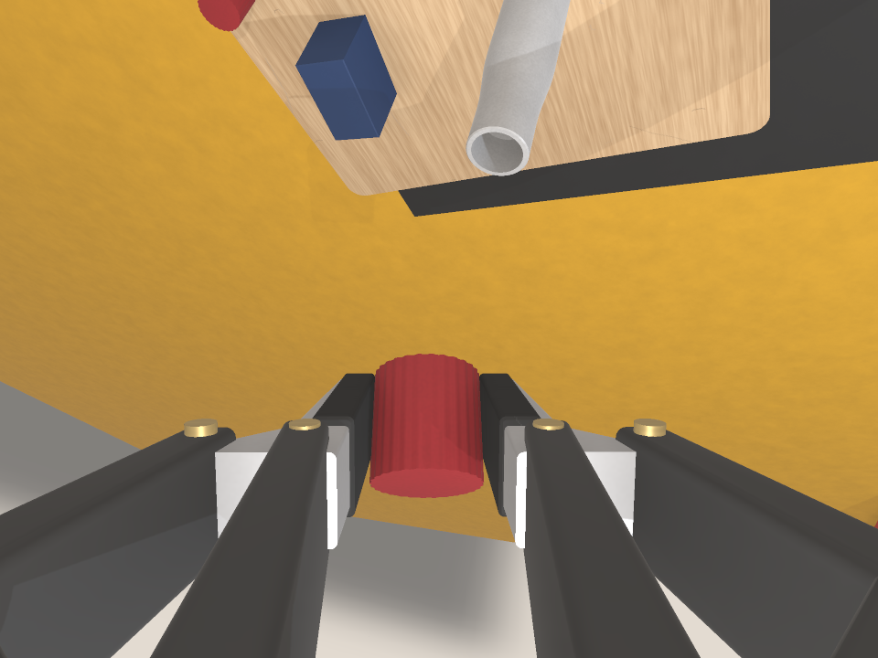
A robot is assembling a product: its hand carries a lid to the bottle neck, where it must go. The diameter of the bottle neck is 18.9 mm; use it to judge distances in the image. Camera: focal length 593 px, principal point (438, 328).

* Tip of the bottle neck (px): (496, 153)
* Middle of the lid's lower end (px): (427, 377)
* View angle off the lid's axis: 65°
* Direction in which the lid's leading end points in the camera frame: [-0.01, -0.87, 0.49]
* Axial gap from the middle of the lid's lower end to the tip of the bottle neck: 74.7 mm
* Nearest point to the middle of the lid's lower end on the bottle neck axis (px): (437, 379)
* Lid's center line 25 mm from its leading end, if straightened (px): (398, 480)
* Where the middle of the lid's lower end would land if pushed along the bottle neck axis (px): (488, 151)

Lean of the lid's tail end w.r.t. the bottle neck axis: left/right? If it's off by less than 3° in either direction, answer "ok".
Right

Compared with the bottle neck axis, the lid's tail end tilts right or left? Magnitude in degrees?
Right, 14°

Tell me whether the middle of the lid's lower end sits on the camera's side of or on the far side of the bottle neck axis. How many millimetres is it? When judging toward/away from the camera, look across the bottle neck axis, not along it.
Far side, 0.4 mm
